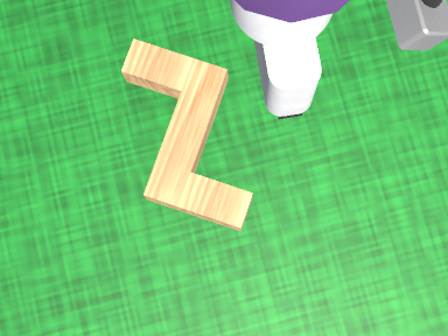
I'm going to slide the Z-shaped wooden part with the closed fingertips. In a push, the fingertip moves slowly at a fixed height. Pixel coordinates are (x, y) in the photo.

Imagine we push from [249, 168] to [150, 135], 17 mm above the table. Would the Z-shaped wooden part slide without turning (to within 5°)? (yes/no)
no
